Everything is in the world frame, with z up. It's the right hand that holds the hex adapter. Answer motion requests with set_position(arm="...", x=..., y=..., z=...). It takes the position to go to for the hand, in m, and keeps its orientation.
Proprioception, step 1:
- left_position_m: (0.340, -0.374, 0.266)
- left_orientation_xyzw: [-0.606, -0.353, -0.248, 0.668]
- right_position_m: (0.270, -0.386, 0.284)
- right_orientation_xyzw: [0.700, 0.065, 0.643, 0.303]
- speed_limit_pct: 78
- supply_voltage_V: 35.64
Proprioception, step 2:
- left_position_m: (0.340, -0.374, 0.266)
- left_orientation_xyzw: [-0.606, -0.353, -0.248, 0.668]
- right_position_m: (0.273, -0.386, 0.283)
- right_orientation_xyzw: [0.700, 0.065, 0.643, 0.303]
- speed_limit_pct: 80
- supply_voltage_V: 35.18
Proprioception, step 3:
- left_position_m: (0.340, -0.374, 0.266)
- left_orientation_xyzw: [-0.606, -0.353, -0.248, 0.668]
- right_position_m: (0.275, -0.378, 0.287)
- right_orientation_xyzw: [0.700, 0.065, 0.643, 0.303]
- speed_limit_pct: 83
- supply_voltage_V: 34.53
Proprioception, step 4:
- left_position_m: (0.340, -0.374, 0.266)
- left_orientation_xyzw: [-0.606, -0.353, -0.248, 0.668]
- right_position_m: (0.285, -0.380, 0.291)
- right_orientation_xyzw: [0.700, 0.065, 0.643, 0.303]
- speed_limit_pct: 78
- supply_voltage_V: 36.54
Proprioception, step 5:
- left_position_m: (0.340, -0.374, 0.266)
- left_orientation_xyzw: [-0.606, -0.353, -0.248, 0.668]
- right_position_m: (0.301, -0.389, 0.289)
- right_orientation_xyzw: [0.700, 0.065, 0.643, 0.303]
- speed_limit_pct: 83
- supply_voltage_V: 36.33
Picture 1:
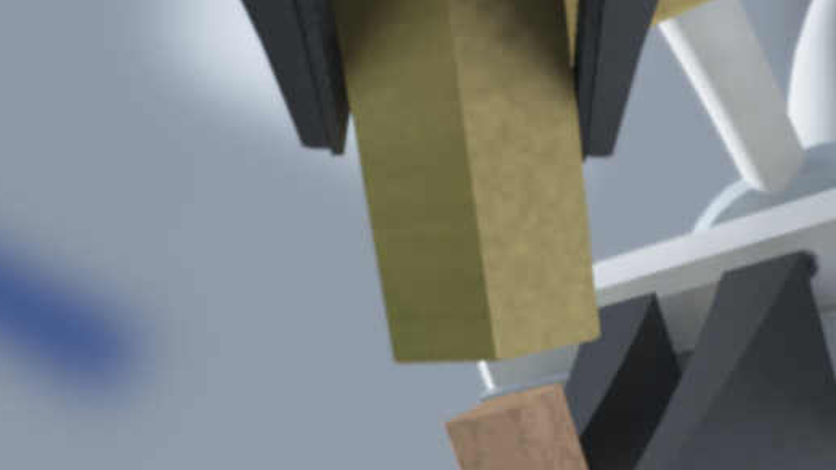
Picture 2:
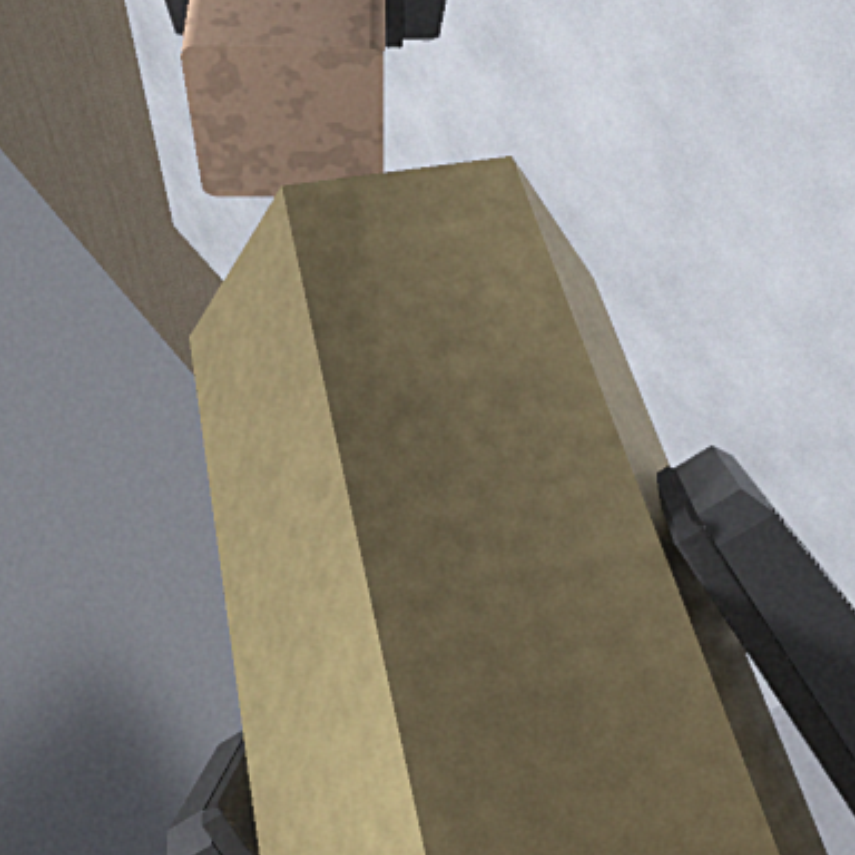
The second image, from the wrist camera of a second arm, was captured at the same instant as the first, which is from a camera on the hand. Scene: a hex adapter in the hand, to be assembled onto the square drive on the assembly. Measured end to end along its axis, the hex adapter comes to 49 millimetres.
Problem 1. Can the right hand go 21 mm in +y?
set_position(arm="right", x=0.301, y=-0.368, z=0.289)
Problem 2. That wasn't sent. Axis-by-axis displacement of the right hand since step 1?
(0.031, -0.003, 0.005)
